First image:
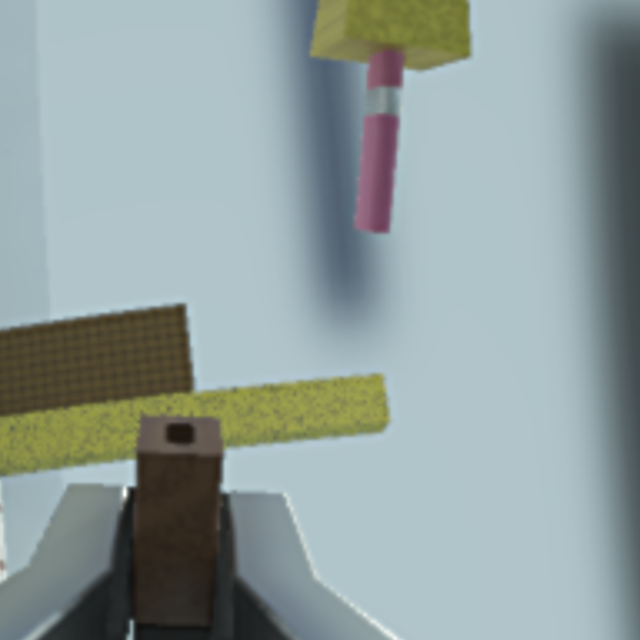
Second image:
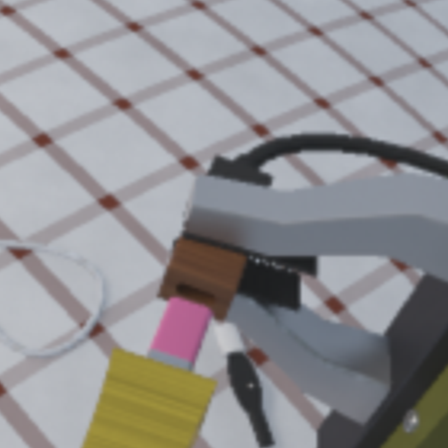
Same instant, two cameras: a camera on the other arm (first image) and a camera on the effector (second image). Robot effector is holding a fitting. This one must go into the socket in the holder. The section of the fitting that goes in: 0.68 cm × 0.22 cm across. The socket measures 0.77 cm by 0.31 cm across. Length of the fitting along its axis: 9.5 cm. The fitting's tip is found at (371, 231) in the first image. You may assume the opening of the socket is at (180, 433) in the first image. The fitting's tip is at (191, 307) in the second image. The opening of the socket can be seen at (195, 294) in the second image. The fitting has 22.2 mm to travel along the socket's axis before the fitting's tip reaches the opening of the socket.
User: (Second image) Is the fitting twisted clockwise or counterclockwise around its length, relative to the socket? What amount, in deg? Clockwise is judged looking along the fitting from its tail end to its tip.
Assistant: 4 deg counterclockwise

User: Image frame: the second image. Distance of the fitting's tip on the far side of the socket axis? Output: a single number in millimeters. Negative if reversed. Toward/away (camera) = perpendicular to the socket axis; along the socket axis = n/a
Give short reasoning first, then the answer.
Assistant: The second image: tip at (191, 307), socket at (195, 294)
The first image: tip at (371, 231), socket at (180, 433)
Let g be the gap along the axis, d the offset away from the second image's camera, and s the offset to the right in the second image
s ≈ 0.0 mm
In the second image it looks 2.1 mm out along the axis: 0.68 g + 0.73 d = 2.1
In the first image it looks 21.3 mm out along the axis: 0.96 g - 0.29 s = 21.3
Solving: g = 22.2 mm, d = -17.8 mm
So: -17.8

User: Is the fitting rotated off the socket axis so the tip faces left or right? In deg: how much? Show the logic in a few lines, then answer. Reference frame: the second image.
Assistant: Tip at (191, 307)
20 mm back along its center line: (154, 402)
If it were straight, that would be at (155, 403)
The difference has a component of 0.9 px left
At about 7.46 px/mm, that's 0.9 / 7.46 = 0.1 mm
Its tail end leans asin(0.1 / 20) = 0° that way
So: 0 deg

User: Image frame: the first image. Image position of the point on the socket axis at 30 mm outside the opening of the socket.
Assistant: (195, 138)

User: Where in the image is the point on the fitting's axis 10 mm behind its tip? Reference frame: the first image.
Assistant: (380, 132)

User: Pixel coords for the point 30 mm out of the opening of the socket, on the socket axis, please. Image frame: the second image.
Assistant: (151, 413)

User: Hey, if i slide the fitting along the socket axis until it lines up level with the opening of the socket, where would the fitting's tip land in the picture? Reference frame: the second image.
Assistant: (222, 223)

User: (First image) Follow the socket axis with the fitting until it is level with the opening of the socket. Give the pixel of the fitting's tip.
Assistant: (349, 442)
